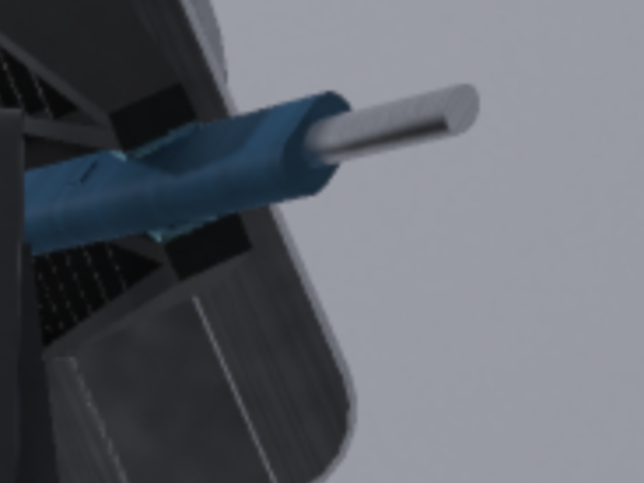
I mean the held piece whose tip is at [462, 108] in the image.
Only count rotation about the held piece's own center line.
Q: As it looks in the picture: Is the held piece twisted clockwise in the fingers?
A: No
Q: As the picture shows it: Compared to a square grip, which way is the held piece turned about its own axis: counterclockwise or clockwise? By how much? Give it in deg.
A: Counterclockwise, 19 degrees
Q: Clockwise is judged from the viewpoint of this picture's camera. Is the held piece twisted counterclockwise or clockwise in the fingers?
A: Counterclockwise
